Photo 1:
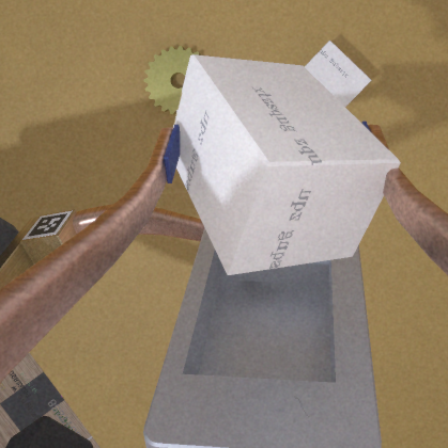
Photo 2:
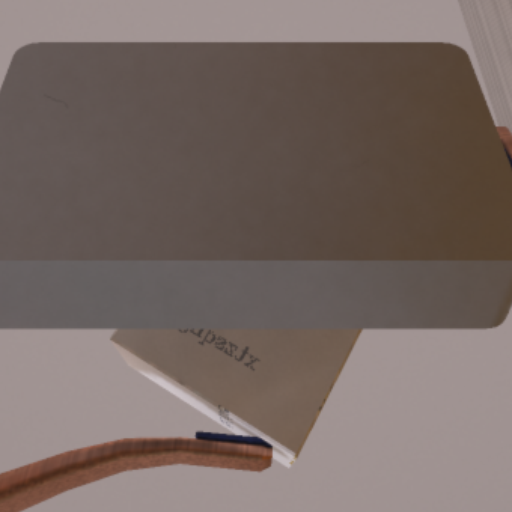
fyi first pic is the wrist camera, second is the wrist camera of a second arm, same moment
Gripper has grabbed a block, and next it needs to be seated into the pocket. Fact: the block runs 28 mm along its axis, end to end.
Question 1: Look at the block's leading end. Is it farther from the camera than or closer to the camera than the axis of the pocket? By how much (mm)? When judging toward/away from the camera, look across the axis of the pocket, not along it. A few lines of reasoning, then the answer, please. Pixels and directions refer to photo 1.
Photo 1: leading end at x=254, y=201, pocket at x=267, y=300
Photo 2: leading end at x=241, y=325, pocket at x=231, y=214
Let g be the gap along the axis, d the offset away from photo 1's camera, and s the offset to the right in photo 1
s ≈ -2.6 mm
In photo 1 it looks 23.0 mm out along the axis: 0.69 g + 0.73 d + 0.01 s = 23.0
In photo 2 it looks 1.7 mm across the axis (right is positive): 0.99 d + 0.13 s = 1.7
Solving: g = 31.2 mm, d = 2.1 mm
Answer: 2.1 mm farther

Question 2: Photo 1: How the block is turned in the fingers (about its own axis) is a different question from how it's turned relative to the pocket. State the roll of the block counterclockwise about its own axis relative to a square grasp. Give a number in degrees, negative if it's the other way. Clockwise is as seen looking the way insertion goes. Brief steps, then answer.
Across its leading end, its midline runs from x=195, y=205 to x=305, y=198
Square in the fingers, that would run from x=192, y=186 to x=313, y=215
So it's rolled about 26° counterclockwise
Answer: 26

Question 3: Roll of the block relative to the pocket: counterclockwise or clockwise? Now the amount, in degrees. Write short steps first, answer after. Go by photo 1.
Across its leading end, its midline runs from x=195, y=205 to x=305, y=198
Matched to the pocket, that would run from x=193, y=183 to x=313, y=219
So it's rolled about 31° counterclockwise
Answer: 31° counterclockwise

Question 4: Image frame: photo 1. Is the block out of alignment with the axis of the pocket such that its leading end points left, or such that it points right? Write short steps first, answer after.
Leading end at x=254, y=201
20 mm back along its center line: x=278, y=133
If it were straight, that would be at x=251, y=129
The difference has a component of 26.9 px right
At about 4.43 px/mm, that's 26.9 / 4.43 = 6.1 mm
Its back end leans asin(6.1 / 20) = 18° that way, so its leading end points left
Answer: Left

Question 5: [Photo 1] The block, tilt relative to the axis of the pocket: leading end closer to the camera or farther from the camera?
Farther

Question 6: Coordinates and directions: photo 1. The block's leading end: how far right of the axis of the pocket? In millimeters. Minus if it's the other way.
-2.6
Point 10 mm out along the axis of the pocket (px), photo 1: x=266, y=272
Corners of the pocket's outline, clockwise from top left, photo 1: x=217, y=240, x=330, y=245, x=335, y=382, x=182, y=374
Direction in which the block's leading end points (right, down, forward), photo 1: [-0.30, 0.84, 0.46]
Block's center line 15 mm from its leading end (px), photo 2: x=241, y=341
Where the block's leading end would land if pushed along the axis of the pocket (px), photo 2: x=241, y=226
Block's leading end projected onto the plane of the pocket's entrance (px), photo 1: x=257, y=295

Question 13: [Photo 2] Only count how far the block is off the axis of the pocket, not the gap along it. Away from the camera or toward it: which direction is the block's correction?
Away from the camera.

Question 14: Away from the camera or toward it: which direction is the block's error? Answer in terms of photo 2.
Toward the camera.
